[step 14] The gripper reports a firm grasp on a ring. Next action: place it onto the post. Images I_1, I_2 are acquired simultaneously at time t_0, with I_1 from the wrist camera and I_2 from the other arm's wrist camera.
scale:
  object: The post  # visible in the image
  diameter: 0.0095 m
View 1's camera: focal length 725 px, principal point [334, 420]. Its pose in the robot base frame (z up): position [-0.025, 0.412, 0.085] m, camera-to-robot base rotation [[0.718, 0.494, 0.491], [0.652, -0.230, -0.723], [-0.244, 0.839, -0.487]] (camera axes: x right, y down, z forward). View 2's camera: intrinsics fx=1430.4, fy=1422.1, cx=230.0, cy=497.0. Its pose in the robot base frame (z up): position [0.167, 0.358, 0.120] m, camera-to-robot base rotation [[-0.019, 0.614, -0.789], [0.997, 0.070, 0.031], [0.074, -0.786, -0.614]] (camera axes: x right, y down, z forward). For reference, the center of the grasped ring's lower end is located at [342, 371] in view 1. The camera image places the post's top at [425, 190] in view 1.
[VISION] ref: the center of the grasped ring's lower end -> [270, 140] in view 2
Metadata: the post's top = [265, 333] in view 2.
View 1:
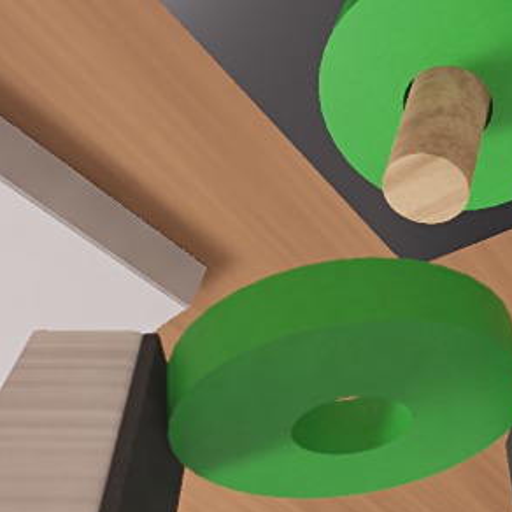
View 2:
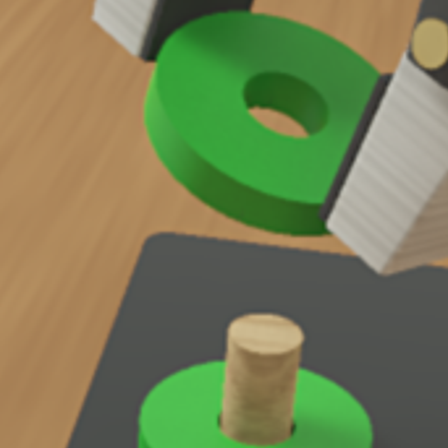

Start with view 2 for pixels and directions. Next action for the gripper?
Tilt the ring's rear end 14° left and 17° away from the camera, pivoting on its leading end. Move the ring 1.8 mm right and 2.4 mm towards the camera. Then push it straight on.
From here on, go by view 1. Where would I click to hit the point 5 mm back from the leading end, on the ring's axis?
[350, 419]
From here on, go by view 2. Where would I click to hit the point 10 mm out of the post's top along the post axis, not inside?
[272, 265]
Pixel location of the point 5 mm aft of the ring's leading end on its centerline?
[283, 109]
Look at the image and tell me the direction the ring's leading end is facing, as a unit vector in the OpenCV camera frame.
[-0.29, 0.53, 0.80]
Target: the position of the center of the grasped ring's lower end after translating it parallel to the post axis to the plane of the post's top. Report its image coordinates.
[252, 322]
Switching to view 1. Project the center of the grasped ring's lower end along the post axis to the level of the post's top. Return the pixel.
[398, 182]
